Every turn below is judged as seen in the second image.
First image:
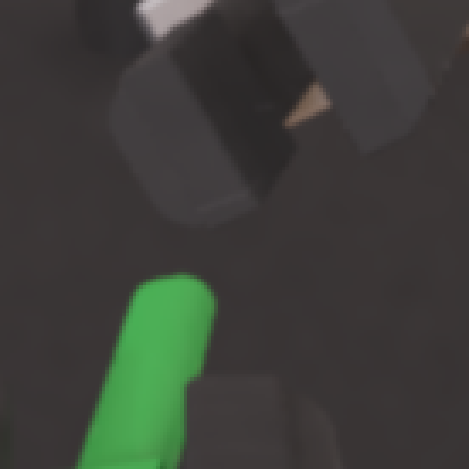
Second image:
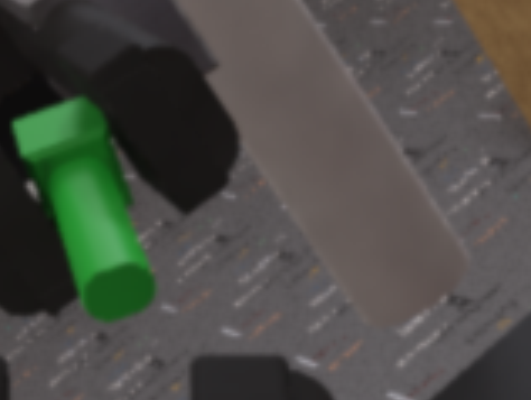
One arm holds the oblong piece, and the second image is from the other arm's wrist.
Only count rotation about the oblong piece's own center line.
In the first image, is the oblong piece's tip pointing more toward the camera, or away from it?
Away
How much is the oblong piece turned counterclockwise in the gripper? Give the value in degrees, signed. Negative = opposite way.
-14.9
